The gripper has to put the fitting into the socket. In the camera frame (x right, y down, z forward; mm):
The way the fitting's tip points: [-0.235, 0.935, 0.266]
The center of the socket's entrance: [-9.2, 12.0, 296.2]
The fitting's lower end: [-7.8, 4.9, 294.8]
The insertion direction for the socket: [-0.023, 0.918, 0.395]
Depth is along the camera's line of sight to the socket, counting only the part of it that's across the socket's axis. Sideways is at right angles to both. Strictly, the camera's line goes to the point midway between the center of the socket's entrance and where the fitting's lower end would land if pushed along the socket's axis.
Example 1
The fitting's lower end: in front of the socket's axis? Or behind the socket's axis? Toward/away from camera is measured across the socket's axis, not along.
Behind

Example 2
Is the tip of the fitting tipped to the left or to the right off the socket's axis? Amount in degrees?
12° left

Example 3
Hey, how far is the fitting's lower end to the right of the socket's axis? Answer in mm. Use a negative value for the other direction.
1.3

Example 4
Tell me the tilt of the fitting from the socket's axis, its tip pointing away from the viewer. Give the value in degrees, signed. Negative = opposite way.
-7
